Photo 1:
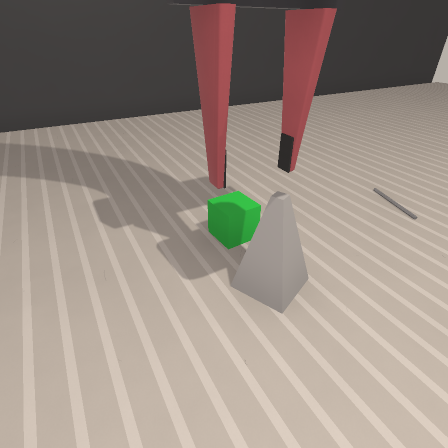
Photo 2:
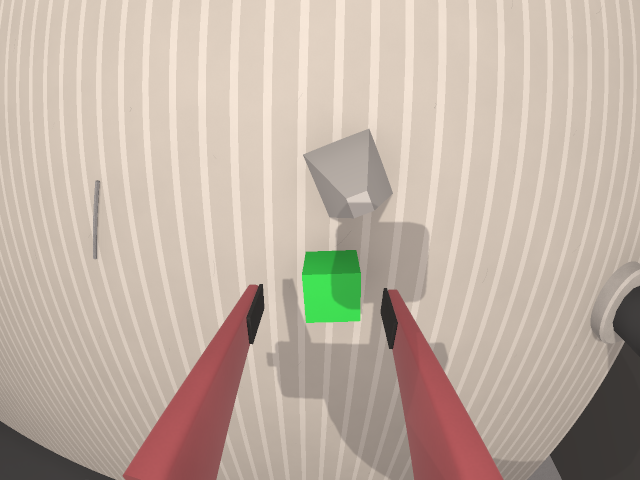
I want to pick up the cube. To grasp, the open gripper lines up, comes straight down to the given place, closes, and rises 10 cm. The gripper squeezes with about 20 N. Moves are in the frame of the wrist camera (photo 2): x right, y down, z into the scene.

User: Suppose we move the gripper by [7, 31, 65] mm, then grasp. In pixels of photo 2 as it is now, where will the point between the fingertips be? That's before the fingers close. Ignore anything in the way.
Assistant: [331, 325]

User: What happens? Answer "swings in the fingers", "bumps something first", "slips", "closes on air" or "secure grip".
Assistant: closes on air

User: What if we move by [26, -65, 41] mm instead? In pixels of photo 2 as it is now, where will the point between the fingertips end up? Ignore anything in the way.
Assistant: [364, 182]

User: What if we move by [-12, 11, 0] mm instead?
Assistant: [297, 320]

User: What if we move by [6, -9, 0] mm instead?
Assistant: [335, 281]

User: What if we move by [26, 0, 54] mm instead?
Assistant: [361, 283]
